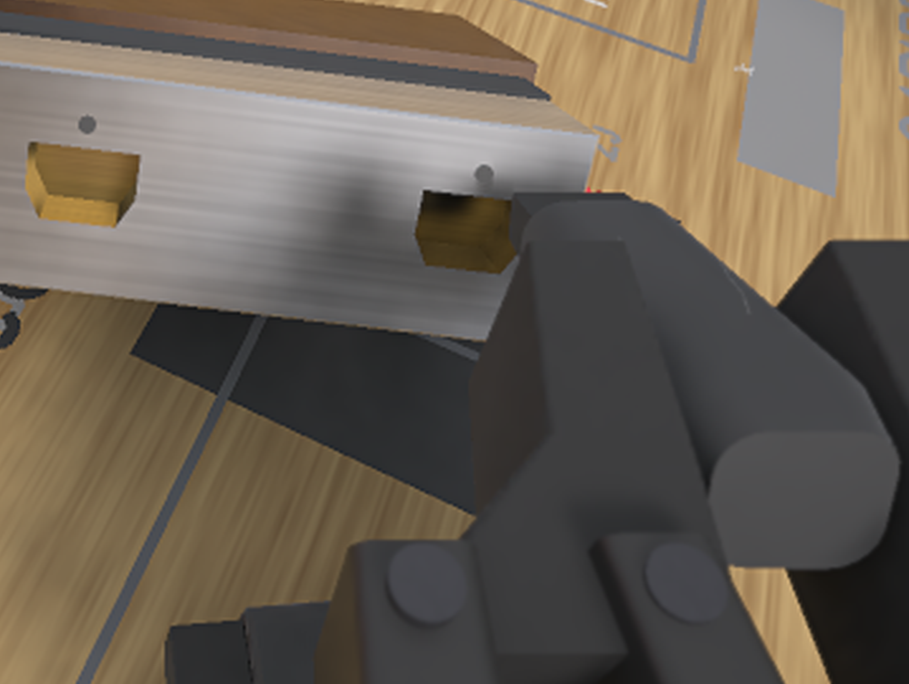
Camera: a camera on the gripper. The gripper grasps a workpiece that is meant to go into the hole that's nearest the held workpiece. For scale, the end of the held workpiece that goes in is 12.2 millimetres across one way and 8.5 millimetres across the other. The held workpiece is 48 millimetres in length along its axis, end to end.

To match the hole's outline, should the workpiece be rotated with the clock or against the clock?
with

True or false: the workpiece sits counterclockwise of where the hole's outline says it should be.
True.

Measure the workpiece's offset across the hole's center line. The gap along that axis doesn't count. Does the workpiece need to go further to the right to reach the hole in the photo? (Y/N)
N

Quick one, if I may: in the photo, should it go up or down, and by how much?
Down, 2.5 mm

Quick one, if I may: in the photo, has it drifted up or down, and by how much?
Up, 2.5 mm

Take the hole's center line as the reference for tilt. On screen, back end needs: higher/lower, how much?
Higher, 2.7°

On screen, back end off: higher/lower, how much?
Lower, 2.7°

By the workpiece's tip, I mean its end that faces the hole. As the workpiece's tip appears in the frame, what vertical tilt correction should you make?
Tip tilted down
